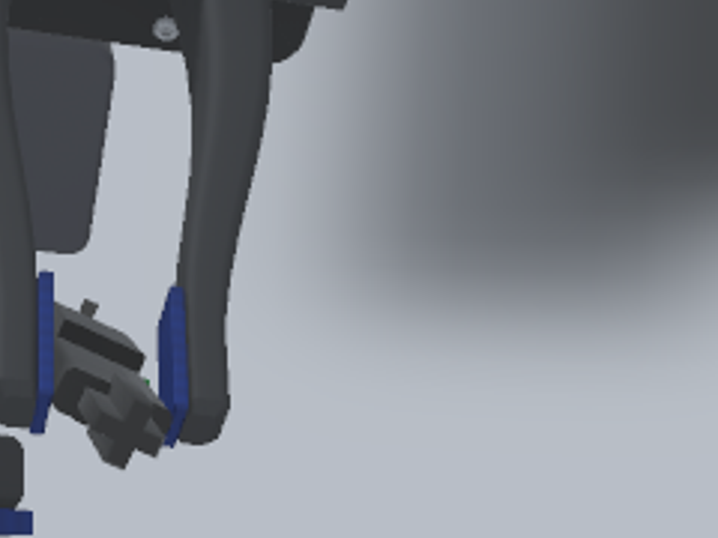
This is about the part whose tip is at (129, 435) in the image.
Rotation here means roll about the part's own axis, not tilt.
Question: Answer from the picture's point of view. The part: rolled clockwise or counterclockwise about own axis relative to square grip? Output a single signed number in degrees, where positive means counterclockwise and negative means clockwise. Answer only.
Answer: -19
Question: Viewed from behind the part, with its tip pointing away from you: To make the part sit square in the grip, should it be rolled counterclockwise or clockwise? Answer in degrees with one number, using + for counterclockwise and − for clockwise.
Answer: -19
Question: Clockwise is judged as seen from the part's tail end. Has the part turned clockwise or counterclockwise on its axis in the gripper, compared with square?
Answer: Counterclockwise
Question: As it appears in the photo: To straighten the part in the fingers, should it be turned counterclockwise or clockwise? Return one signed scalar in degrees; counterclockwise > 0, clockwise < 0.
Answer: 19
